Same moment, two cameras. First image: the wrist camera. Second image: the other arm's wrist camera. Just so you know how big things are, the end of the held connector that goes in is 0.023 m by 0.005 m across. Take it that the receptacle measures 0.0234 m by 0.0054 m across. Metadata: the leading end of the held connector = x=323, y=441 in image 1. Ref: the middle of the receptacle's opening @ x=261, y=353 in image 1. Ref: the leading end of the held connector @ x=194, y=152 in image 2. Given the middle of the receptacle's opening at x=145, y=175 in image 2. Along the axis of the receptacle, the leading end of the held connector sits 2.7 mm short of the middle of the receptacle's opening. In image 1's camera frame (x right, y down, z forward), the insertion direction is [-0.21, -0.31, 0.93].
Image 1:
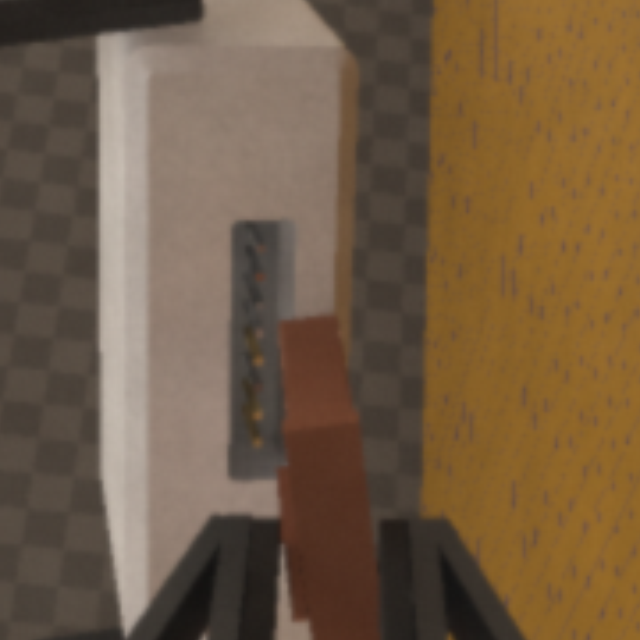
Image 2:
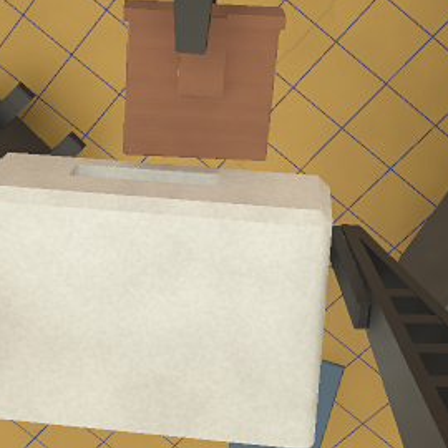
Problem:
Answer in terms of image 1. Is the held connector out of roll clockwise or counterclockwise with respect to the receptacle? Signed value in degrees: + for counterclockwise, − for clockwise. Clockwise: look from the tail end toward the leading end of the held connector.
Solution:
8
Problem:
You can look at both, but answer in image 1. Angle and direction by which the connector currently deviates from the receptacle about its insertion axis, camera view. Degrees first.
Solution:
8° counterclockwise
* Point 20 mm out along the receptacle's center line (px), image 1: x=296, y=442
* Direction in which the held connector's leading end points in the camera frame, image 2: [-0.07, 0.93, 0.36]
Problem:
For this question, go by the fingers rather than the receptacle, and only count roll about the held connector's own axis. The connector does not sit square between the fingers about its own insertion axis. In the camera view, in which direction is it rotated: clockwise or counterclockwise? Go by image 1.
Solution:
Counterclockwise
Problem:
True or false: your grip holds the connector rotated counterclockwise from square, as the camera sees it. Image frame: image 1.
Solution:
True
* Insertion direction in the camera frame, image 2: [-0.04, 0.97, 0.25]
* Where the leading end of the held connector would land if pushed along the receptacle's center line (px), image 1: x=318, y=429
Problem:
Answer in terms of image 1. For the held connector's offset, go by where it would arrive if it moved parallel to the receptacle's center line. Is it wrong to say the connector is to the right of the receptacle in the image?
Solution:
No
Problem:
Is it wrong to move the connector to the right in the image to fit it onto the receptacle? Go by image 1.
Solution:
Yes
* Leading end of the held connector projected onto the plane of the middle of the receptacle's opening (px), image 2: x=193, y=168
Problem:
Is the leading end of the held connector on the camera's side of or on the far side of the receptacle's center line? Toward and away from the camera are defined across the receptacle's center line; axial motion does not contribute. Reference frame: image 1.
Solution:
Far side
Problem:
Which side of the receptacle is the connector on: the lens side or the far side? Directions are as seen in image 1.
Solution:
the far side
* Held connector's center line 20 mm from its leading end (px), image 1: x=337, y=550
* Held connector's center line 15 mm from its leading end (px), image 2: x=200, y=64
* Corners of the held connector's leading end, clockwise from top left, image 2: x=123, y=142, x=263, y=149, x=266, y=162, x=122, y=155
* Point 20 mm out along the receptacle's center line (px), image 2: x=149, y=51
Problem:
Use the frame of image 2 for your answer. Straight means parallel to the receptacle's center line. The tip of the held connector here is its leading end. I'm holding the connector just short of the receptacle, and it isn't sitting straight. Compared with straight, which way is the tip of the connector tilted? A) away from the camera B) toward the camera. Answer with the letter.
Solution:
A
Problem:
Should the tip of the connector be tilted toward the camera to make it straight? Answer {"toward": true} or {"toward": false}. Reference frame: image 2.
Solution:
{"toward": true}
